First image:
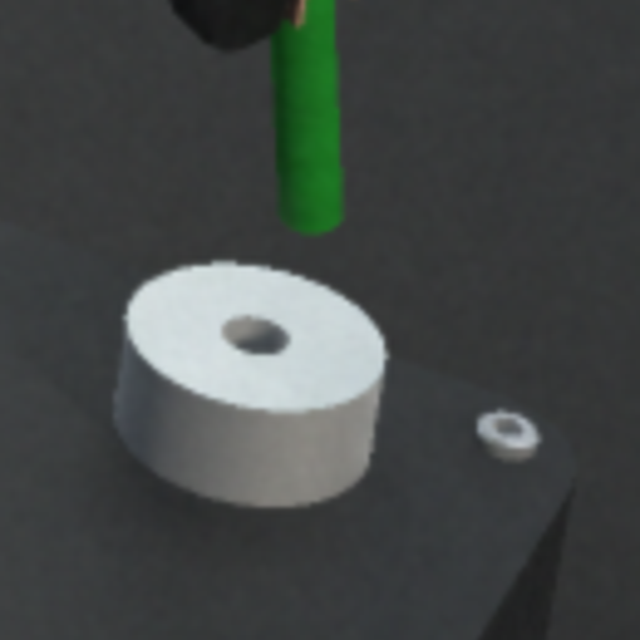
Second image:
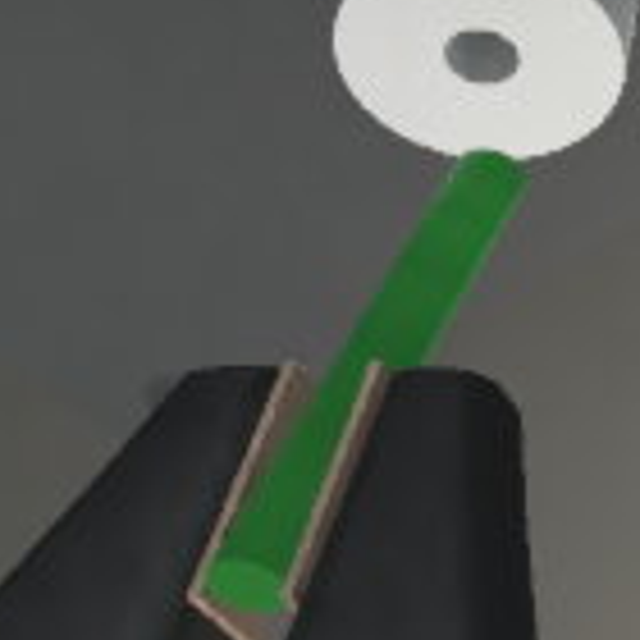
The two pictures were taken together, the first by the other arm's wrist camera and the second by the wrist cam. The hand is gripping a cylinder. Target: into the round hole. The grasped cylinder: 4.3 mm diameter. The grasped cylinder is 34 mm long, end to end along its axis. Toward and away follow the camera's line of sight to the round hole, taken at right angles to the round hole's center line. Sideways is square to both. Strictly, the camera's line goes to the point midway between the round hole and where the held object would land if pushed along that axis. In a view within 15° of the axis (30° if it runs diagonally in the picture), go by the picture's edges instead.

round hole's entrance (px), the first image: (255, 335)
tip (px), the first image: (310, 214)
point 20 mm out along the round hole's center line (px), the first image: (289, 92)
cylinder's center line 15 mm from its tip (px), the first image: (302, 41)
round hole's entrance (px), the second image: (481, 57)
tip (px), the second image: (492, 172)
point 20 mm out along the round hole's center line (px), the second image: (426, 251)
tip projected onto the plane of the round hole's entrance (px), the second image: (517, 74)
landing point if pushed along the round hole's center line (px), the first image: (291, 341)
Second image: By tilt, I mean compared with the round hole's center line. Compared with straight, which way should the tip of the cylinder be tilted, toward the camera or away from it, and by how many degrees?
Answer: Away from the camera, 6°
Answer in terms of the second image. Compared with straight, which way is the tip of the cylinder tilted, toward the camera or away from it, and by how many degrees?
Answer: Toward the camera, 6°
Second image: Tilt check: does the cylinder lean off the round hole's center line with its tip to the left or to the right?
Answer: right
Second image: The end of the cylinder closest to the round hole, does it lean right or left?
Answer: It leans right.
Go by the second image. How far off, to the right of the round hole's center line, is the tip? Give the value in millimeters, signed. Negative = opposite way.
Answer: 2
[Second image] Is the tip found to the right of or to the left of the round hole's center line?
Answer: right
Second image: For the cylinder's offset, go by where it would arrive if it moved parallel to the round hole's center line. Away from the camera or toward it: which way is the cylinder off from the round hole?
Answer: away
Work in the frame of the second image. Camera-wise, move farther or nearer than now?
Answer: Nearer
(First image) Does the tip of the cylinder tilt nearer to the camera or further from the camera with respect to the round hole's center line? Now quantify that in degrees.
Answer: further, 9 deg
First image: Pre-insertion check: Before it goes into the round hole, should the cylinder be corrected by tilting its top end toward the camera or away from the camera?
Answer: Its top end should be tilted 9° away from the camera.
